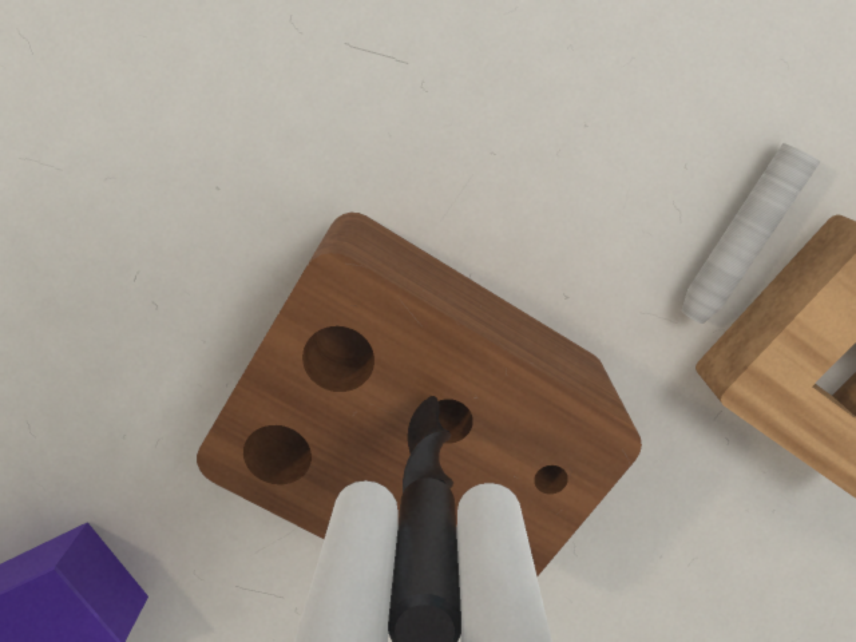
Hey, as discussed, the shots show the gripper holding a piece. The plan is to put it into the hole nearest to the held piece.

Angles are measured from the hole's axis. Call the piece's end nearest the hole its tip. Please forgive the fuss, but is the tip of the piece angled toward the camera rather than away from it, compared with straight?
No

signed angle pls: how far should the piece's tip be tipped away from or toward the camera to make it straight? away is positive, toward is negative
-8°

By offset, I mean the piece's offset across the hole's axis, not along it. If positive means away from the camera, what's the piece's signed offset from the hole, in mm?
-4 mm

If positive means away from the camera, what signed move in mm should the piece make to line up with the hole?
+4 mm

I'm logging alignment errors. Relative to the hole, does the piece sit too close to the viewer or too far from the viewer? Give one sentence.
It sits too close to the viewer.

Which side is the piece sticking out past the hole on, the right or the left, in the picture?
left

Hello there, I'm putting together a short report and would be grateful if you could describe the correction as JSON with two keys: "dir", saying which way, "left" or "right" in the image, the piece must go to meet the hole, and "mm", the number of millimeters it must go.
{"dir": "right", "mm": 4}

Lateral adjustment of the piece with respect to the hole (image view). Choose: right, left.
Right
